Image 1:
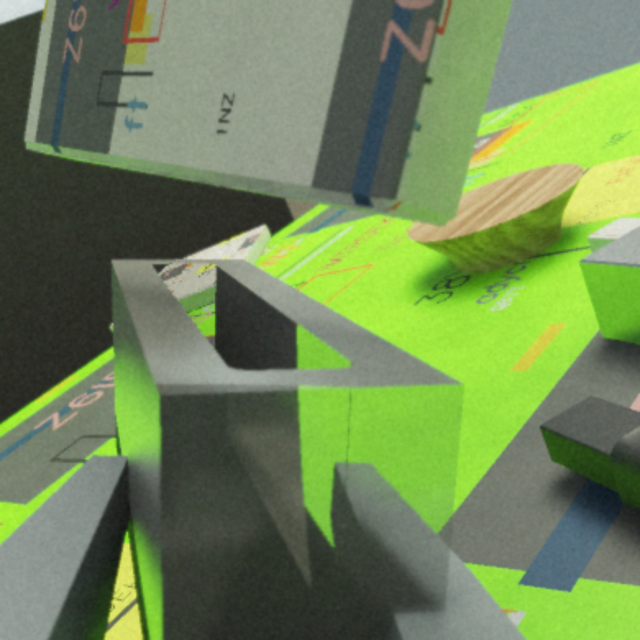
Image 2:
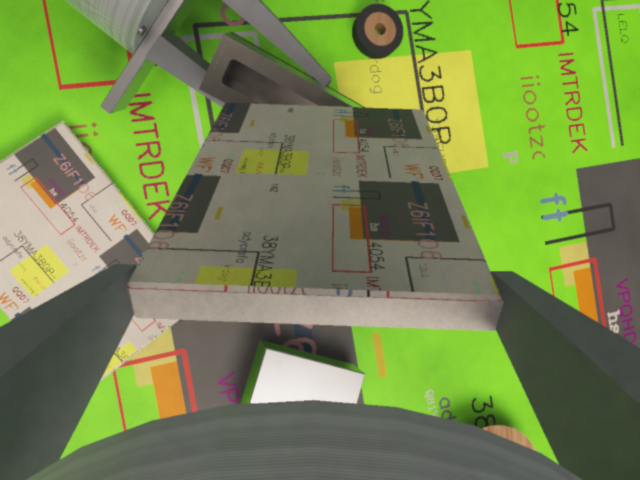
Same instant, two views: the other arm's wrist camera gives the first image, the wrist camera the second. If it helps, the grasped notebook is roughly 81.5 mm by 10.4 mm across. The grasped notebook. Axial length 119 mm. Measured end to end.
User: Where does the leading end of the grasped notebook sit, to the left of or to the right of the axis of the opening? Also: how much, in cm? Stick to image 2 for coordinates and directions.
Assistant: Right, 0.42 cm
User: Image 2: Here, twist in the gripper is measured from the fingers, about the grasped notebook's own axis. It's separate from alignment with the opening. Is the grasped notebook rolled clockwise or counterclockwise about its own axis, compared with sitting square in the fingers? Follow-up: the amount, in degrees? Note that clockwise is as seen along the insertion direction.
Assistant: 0°
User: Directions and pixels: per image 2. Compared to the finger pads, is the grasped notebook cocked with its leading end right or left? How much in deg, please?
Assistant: Right, 1°
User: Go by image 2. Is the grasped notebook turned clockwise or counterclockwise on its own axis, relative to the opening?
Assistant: Counterclockwise
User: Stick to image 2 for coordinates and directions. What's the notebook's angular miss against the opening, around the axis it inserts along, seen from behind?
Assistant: 27 degrees counterclockwise
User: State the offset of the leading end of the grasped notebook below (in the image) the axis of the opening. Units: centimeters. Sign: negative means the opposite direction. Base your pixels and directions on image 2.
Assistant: -0.24
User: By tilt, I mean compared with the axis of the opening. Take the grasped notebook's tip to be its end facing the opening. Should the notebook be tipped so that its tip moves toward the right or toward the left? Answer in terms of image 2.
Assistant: Its tip should move toward the left.
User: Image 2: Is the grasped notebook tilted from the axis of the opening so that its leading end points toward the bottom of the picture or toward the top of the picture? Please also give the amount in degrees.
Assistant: Up, 10°
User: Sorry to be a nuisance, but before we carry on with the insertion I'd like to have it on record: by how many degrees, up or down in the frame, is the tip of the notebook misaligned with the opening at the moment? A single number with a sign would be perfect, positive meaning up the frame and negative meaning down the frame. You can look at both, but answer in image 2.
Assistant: +10°
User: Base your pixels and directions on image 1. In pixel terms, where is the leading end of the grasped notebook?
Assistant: [185, 178]
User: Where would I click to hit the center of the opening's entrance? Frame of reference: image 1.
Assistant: [219, 298]
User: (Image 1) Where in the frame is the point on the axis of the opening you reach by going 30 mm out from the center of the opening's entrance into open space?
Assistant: [221, 58]
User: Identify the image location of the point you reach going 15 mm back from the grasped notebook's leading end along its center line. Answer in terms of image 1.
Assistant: [208, 59]
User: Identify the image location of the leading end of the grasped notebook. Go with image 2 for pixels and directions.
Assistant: [323, 117]
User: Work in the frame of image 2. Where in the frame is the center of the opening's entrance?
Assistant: [311, 116]
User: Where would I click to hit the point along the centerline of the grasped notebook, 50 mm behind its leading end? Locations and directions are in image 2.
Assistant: [320, 170]
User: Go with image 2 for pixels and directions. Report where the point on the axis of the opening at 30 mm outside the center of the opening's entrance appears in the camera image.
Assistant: [315, 130]
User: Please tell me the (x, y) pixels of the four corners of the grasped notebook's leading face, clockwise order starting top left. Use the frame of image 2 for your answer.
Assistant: [225, 104], [422, 110], [419, 130], [226, 123]
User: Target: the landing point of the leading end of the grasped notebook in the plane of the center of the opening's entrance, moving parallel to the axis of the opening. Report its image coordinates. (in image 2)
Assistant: [321, 111]
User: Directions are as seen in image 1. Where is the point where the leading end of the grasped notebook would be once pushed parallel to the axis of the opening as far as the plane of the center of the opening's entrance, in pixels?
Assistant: [185, 295]
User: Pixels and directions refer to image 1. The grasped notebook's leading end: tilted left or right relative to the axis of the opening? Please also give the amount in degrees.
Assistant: Left, 11°
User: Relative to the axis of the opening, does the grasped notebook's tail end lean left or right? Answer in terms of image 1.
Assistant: Right
